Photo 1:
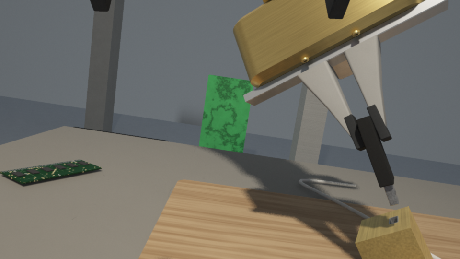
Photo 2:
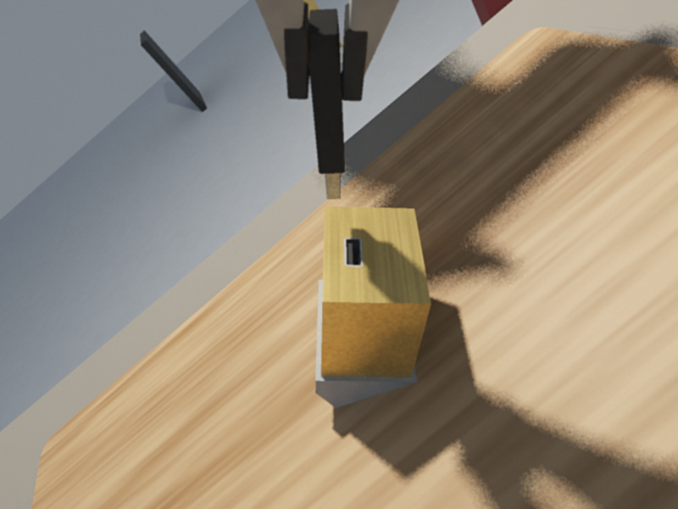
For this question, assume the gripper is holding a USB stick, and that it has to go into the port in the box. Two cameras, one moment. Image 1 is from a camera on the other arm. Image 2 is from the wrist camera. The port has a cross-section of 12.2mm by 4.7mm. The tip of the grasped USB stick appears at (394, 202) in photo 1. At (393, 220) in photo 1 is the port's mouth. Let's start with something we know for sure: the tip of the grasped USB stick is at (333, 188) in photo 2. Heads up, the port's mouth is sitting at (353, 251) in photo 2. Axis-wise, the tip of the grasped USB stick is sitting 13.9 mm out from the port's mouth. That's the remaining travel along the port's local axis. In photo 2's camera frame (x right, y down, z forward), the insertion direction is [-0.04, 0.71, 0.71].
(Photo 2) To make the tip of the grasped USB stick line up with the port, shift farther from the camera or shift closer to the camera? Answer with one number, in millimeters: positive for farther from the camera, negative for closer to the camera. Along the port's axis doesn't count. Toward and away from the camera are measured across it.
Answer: -15.2

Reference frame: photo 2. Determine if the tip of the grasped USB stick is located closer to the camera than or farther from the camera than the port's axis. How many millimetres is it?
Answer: farther, 15.2 mm

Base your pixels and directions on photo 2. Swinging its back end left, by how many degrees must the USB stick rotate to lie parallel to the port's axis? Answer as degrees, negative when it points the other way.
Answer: -5

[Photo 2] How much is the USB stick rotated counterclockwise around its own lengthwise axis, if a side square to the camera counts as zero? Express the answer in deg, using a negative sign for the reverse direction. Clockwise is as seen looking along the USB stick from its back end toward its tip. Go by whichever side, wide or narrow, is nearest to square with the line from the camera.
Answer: -2

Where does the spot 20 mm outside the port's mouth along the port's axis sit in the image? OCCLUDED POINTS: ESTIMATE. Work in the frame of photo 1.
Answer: (379, 190)

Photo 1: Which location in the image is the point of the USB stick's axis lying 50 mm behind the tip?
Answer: (365, 122)

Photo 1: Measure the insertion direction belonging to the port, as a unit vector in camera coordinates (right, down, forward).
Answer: [0.39, 0.91, -0.10]

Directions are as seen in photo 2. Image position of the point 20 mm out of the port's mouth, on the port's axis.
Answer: (357, 204)

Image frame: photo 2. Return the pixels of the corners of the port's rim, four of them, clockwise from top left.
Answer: (345, 238), (359, 239), (361, 265), (346, 265)

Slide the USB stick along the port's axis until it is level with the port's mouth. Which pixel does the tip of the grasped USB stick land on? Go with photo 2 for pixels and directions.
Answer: (332, 220)

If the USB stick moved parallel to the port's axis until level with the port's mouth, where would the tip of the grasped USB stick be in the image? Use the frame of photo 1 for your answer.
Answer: (405, 224)
